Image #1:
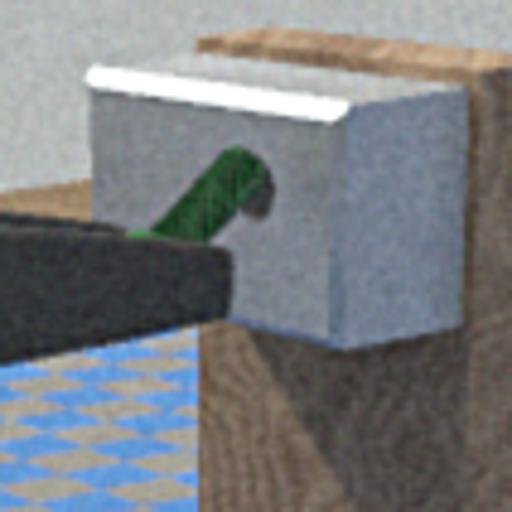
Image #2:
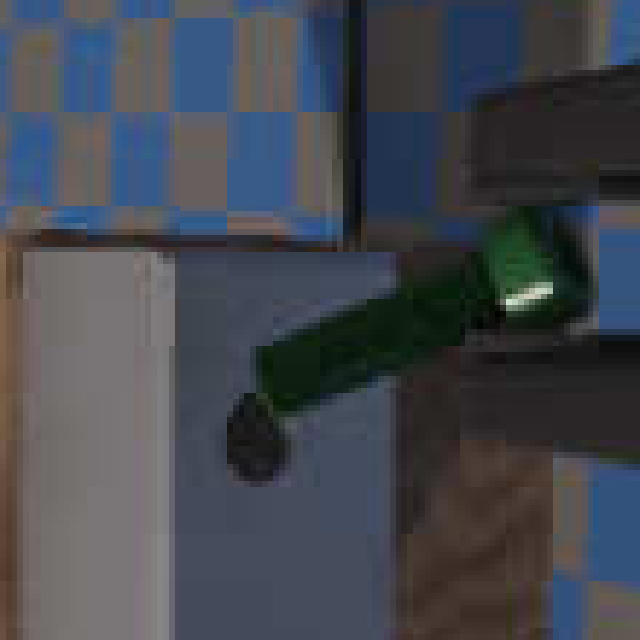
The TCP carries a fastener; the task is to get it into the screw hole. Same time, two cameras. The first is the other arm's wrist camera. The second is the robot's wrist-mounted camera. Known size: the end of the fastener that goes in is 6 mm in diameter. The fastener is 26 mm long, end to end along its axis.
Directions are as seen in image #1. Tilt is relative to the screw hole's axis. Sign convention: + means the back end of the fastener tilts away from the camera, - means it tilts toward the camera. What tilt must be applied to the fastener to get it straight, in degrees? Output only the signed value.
+19.1
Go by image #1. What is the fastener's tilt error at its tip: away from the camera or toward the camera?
The tip is off by 19.1° away from the camera.
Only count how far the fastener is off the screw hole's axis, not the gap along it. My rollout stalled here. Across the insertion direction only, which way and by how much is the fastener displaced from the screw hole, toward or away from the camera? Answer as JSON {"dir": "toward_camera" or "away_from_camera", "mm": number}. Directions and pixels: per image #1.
{"dir": "toward_camera", "mm": 5.0}
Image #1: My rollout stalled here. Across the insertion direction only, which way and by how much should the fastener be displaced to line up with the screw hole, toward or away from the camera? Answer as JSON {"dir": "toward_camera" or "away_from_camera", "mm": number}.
{"dir": "away_from_camera", "mm": 5.0}
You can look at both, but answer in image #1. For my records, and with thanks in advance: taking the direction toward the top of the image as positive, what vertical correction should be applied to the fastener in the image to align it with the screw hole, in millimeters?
-2.3 mm
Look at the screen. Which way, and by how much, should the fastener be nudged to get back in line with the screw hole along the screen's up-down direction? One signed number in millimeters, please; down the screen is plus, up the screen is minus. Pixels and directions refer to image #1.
+2.3 mm
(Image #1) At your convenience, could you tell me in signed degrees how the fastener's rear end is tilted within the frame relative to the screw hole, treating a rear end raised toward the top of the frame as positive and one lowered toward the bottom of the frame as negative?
-23.4°
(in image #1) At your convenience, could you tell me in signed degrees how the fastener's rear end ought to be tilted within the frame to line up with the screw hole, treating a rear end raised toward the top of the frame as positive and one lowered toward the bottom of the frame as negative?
+23.4°
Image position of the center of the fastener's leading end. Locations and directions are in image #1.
(242,169)
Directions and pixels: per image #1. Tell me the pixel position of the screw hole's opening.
(254,188)
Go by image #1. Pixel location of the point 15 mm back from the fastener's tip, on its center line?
(179,237)
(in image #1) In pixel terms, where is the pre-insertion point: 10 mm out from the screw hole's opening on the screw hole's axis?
(183,200)
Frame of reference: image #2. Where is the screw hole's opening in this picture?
(259,437)
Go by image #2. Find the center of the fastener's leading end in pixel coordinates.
(271,383)
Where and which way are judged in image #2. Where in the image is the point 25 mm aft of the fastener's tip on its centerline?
(556,261)
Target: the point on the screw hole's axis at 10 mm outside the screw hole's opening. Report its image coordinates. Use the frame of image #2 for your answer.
(344,444)
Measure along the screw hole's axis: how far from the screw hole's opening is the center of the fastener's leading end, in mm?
5.2 mm
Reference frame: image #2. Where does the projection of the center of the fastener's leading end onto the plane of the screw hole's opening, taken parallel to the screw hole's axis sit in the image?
(228,381)
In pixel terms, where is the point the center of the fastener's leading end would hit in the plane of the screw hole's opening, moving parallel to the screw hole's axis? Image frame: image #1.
(279,163)
